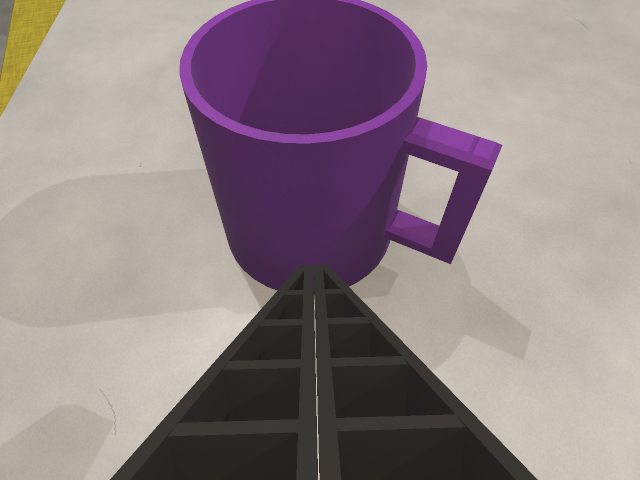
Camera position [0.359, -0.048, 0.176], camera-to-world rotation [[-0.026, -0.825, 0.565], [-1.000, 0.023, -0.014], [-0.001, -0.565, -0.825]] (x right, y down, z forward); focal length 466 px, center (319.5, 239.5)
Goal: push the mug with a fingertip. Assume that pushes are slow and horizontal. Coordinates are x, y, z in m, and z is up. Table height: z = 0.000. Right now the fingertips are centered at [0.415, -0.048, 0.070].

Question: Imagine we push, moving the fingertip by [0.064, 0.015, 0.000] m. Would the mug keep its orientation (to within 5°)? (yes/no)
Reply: no

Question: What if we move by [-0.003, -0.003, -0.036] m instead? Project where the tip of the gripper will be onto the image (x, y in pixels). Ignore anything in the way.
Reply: [324, 352]

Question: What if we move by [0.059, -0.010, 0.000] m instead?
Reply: [340, 130]

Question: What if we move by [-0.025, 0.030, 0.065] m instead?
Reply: [42, 216]

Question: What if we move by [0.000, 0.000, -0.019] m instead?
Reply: [314, 320]

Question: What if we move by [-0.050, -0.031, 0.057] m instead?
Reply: [637, 456]

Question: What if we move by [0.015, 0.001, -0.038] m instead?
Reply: [312, 304]

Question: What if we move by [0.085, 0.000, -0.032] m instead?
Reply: [311, 146]

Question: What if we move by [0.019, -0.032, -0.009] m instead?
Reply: [420, 244]
